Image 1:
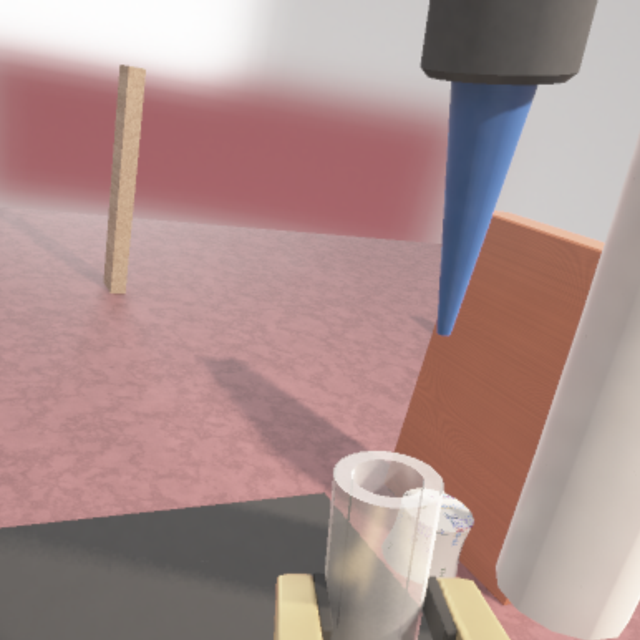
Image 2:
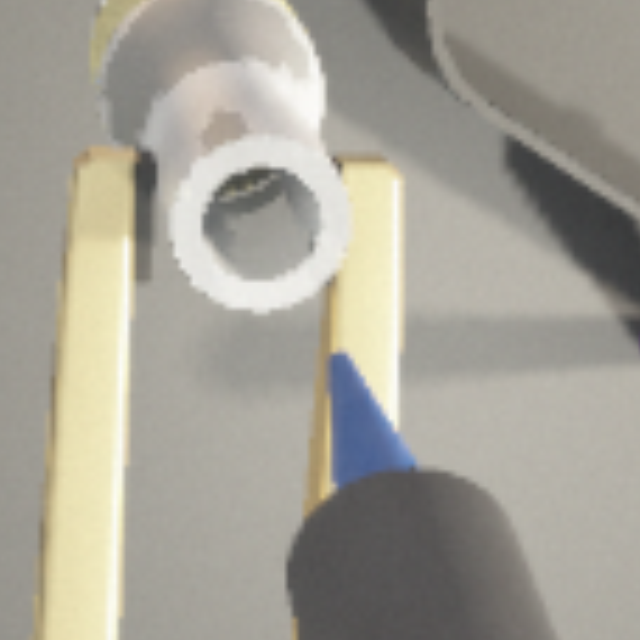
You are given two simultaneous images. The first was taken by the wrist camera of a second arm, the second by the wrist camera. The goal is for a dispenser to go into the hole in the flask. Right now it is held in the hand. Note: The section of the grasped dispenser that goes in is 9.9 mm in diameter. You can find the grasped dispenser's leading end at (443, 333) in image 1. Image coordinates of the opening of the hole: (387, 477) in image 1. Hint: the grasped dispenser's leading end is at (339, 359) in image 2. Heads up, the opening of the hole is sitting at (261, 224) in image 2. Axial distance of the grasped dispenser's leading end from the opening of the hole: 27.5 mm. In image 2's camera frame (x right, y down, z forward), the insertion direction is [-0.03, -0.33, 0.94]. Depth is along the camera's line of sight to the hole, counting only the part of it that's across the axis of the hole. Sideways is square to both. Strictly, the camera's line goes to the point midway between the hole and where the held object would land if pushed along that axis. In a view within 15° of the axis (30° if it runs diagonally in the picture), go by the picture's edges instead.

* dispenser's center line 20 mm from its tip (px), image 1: (471, 193)
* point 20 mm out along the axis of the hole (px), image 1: (402, 368)
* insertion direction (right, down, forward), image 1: [-0.01, 0.91, 0.42]
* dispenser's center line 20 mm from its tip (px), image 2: (373, 472)
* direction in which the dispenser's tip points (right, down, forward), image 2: [-0.03, -0.44, 0.90]
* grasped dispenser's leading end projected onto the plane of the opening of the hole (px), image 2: (299, 266)
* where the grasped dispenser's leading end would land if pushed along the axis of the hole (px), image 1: (418, 492)
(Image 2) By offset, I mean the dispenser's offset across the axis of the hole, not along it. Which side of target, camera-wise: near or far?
Far.
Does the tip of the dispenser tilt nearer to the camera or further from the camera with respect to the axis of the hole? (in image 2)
nearer
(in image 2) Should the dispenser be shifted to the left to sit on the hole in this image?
Yes
